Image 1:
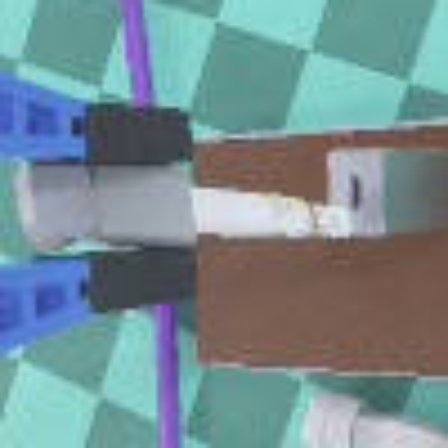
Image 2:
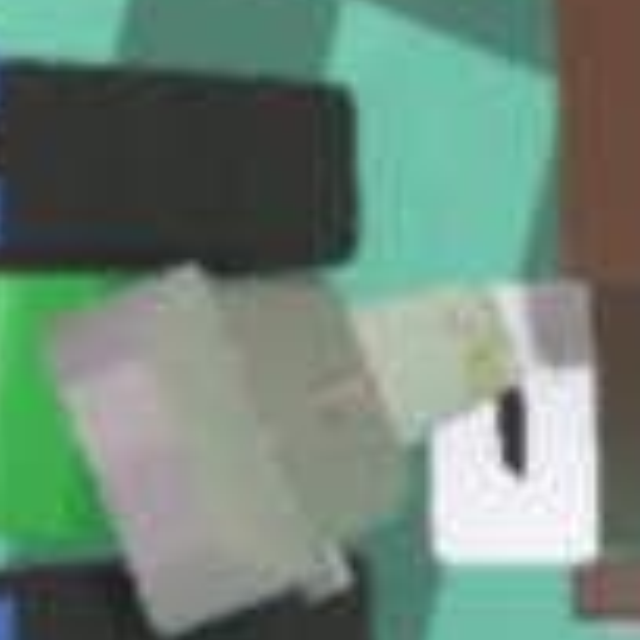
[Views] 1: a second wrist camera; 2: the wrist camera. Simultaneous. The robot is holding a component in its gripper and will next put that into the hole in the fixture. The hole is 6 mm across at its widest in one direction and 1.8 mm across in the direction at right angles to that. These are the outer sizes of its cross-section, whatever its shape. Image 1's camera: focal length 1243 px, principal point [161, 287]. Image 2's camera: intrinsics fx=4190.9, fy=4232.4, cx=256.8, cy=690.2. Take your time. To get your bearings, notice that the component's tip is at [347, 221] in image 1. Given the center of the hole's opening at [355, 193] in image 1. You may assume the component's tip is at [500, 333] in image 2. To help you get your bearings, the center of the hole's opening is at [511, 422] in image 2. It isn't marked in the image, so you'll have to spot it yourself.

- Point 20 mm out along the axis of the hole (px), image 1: [297, 194]
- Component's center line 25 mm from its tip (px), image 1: [230, 212]
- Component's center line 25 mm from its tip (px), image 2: [379, 378]
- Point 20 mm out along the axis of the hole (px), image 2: [294, 432]
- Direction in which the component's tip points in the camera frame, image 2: [0.28, -0.16, 0.95]
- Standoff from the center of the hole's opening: 1.8 mm
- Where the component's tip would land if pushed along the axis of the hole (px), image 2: [519, 333]
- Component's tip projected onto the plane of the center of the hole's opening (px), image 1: [352, 220]
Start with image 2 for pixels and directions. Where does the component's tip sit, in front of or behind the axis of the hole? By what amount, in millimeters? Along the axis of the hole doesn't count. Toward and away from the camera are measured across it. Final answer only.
0.6 mm in front
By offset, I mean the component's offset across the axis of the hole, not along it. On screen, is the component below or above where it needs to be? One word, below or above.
above
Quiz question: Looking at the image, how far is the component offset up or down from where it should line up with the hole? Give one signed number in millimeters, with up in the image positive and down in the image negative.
+4.5 mm
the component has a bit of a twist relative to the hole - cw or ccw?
ccw
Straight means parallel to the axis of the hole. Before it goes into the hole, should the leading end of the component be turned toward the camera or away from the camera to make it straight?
toward
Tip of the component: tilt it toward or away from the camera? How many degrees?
Toward, 18°
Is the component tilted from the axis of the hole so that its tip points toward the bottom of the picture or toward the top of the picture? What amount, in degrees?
5° up
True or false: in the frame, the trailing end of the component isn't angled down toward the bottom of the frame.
False
